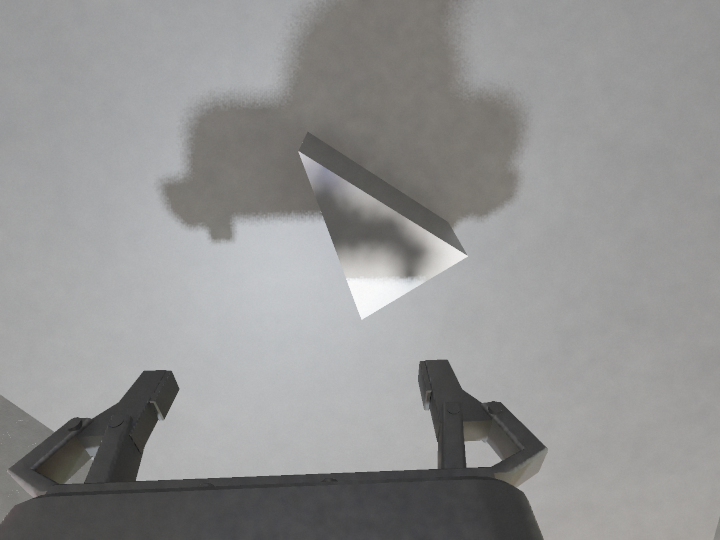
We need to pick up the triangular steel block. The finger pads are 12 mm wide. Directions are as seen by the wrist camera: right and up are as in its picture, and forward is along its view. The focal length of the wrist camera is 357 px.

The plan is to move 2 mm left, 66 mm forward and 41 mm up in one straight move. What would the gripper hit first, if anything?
The table

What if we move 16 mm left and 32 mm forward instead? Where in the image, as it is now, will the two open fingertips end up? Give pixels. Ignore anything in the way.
(177, 360) and (377, 352)

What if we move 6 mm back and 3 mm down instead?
(168, 391) and (420, 382)

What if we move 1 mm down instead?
(176, 382) and (418, 373)

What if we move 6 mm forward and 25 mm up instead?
(183, 319) and (416, 311)
